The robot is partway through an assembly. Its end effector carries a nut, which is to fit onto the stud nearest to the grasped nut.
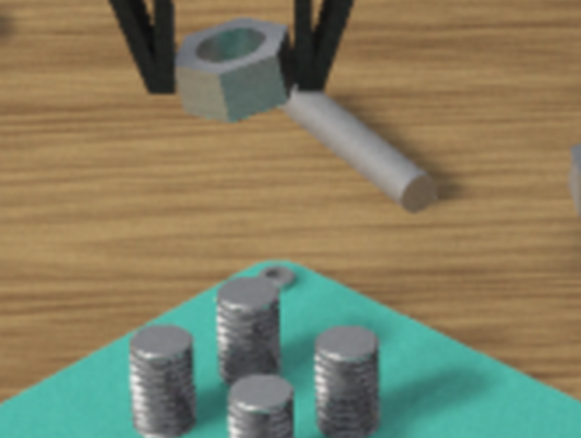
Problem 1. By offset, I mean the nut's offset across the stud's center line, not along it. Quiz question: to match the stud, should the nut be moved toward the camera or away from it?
Away from it
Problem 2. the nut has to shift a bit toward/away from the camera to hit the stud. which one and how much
away, 1.5 mm
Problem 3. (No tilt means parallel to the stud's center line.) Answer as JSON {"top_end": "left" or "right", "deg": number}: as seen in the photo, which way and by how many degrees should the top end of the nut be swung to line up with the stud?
{"top_end": "right", "deg": 11}
